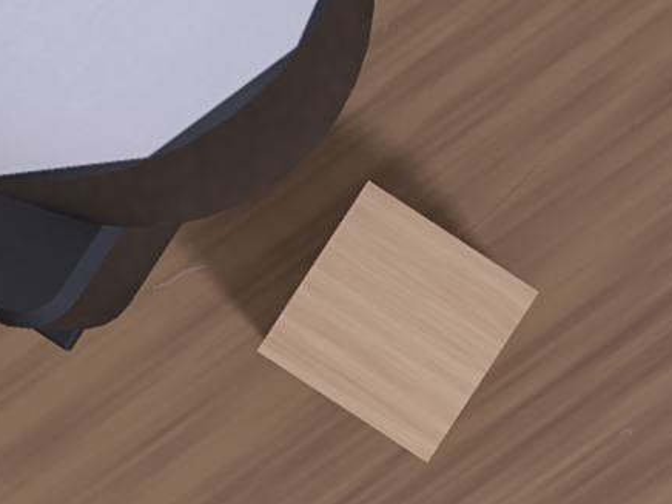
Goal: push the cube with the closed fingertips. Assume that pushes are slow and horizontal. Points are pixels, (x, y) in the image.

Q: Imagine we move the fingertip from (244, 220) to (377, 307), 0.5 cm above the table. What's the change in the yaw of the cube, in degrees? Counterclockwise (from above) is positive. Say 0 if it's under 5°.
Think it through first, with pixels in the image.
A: In the image, it goes mostly right.
The center of mass is at (397, 322).
The push's line passes through the center of mass.
Pushing right, through the center of mass, slides it with almost no turn.
Answer: 0
